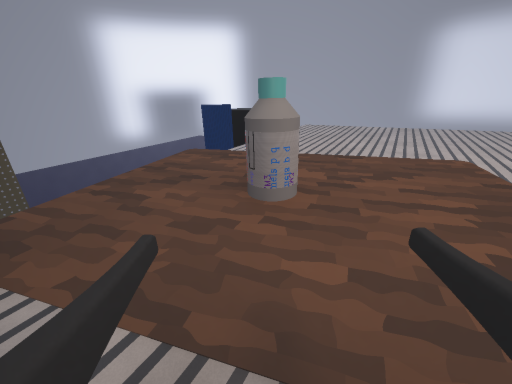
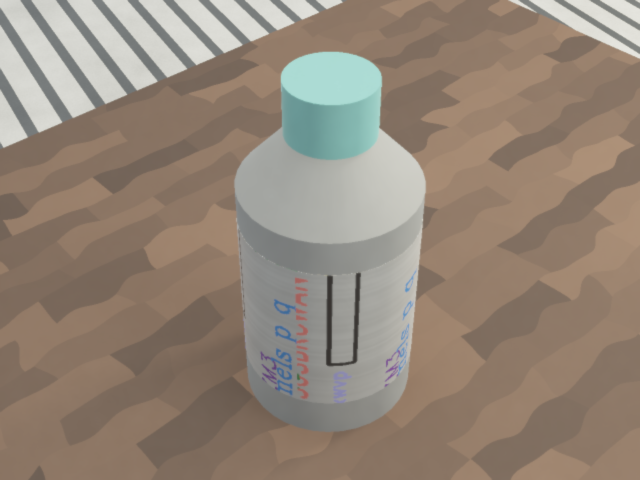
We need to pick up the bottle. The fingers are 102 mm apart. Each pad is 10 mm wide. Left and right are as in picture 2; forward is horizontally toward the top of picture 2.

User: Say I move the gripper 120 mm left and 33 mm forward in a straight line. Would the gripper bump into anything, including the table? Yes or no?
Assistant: No
